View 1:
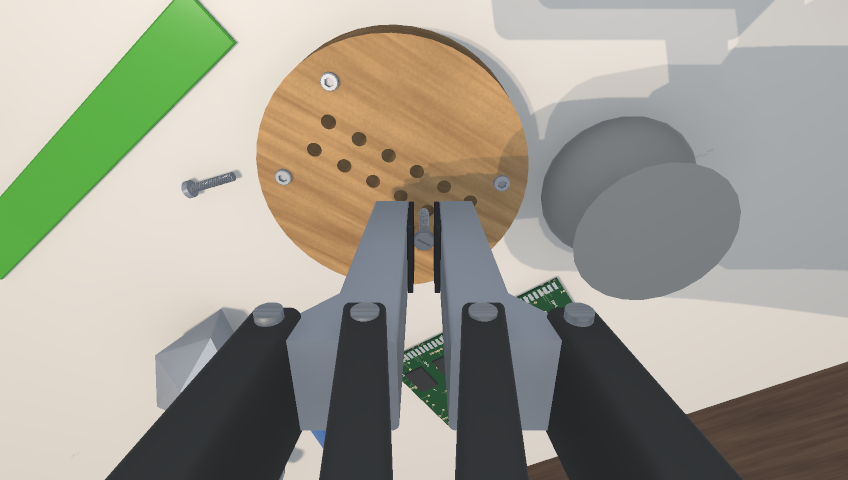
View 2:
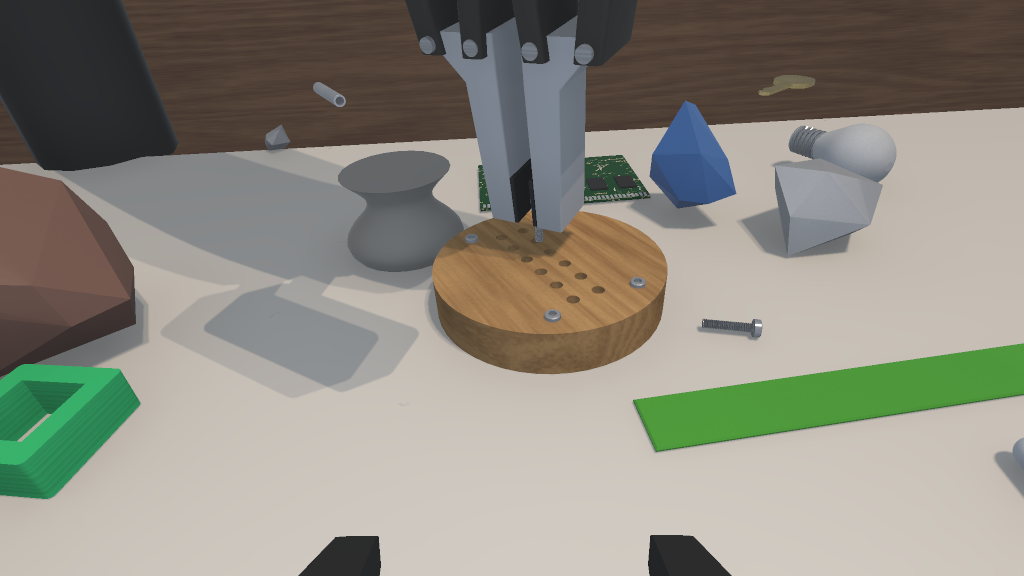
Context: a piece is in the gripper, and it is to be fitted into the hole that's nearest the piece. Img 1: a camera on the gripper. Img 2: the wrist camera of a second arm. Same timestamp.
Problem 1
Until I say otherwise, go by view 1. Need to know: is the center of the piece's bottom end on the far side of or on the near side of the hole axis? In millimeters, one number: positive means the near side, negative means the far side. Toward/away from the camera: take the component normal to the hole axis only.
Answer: -0.5
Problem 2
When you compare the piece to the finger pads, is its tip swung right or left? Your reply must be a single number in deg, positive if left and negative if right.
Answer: 0
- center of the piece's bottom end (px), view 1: (424, 212)
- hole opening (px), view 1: (427, 210)
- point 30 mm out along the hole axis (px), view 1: (428, 268)
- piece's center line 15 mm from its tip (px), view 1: (424, 238)
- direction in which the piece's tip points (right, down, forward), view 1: [0.00, -0.54, 0.84]
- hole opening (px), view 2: (536, 240)
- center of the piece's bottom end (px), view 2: (539, 240)
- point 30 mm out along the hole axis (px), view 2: (533, 161)
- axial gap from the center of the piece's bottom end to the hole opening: 0.1 mm
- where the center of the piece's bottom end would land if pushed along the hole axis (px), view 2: (539, 240)
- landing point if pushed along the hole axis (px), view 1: (424, 211)
